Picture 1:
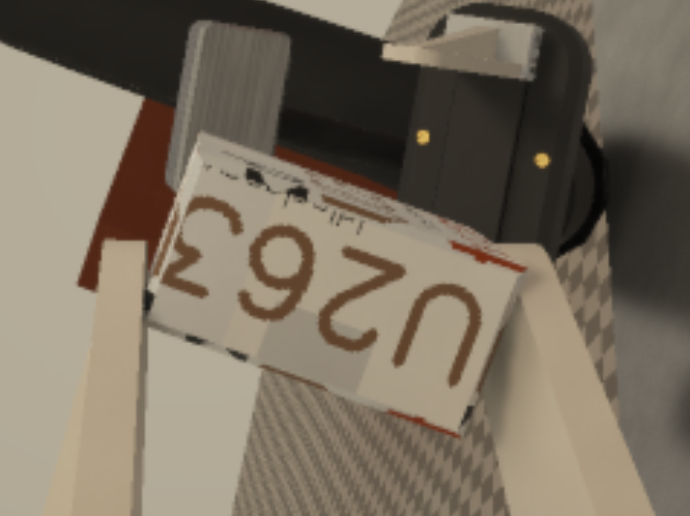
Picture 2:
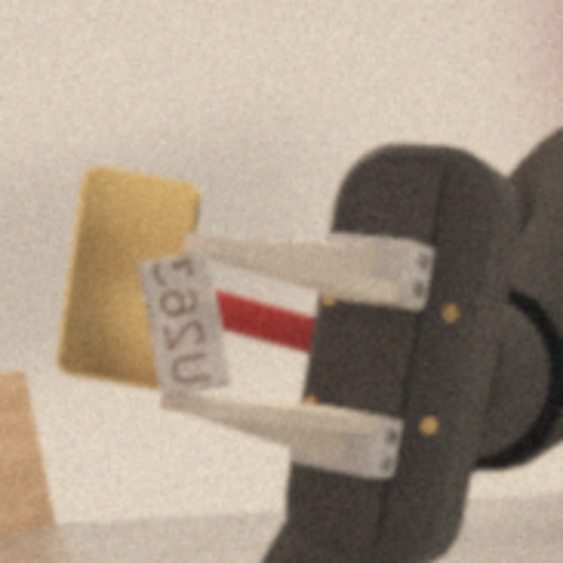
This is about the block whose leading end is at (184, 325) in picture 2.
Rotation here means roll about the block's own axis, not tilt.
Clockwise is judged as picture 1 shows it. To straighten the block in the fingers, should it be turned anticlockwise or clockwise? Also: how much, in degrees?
anticlockwise, 19°
